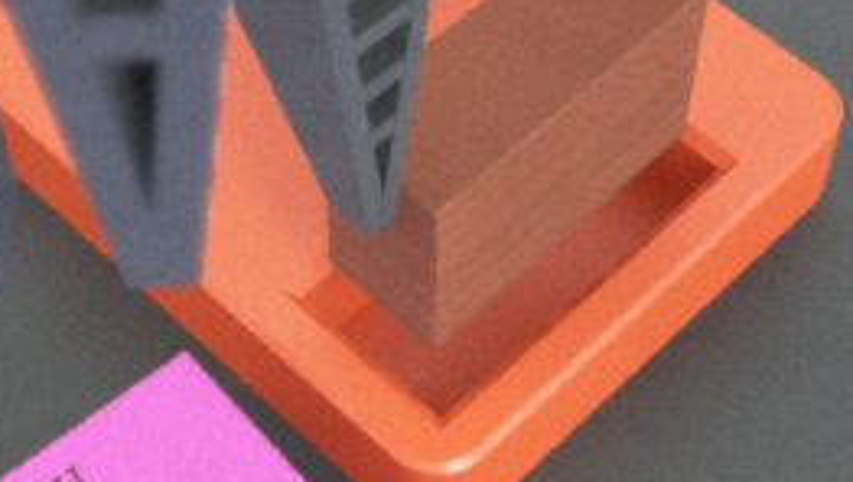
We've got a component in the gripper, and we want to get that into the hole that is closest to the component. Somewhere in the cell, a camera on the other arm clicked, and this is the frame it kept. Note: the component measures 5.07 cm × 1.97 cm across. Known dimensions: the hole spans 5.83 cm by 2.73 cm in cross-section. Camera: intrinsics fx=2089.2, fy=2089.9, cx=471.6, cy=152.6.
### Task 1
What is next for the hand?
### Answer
It's lined up and straight, so guide it straight in.
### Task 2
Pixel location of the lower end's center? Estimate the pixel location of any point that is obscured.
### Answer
(511, 197)
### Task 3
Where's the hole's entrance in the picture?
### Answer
(515, 223)
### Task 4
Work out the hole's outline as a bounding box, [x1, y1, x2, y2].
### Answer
[299, 57, 721, 411]
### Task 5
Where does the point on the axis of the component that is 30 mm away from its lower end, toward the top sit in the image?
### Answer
(521, 62)
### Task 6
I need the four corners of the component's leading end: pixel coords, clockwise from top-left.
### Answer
(335, 264), (581, 60), (679, 133), (433, 348)
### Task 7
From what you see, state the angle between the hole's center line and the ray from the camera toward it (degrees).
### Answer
34°
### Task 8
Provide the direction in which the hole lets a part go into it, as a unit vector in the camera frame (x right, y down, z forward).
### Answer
[-0.03, 0.59, 0.81]
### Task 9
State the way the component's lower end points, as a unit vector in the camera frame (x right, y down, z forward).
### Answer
[-0.03, 0.59, 0.81]
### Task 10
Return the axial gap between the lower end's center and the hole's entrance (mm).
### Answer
7.6 mm
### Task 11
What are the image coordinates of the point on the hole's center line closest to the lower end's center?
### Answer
(518, 193)
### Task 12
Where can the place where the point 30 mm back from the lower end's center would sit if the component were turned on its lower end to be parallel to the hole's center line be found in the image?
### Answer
(521, 62)
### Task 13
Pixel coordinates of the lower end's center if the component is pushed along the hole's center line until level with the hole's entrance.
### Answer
(509, 228)
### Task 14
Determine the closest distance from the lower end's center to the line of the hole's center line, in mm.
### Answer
1.2 mm
